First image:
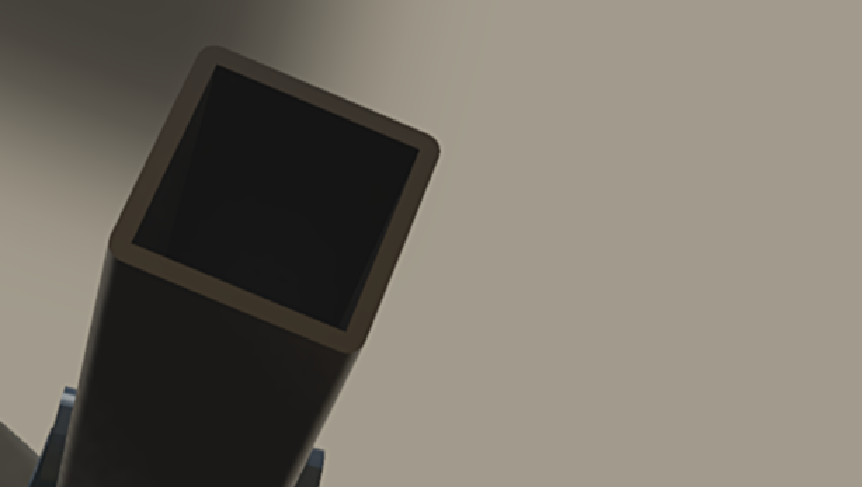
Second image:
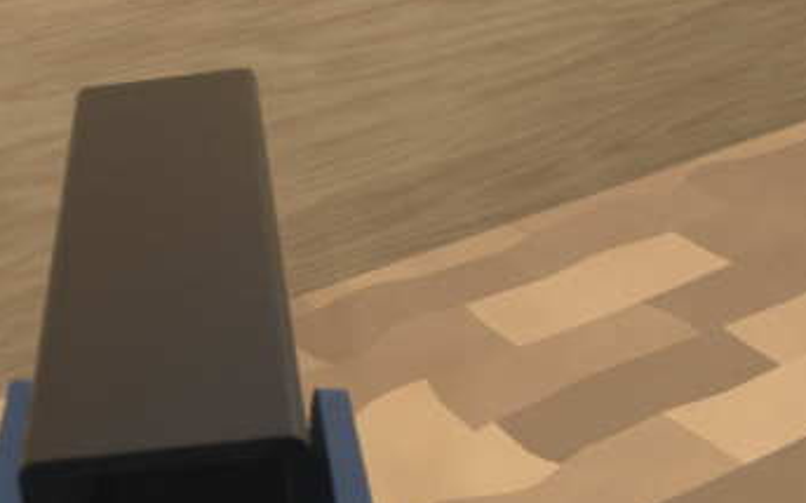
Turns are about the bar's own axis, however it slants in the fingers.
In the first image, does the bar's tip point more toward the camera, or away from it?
Toward

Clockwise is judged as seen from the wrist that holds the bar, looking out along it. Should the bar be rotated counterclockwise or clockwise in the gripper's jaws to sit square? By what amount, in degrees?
9 degrees clockwise

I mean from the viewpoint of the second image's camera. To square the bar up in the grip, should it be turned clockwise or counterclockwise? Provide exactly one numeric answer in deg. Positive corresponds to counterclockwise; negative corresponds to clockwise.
-9

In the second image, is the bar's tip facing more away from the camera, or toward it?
Away
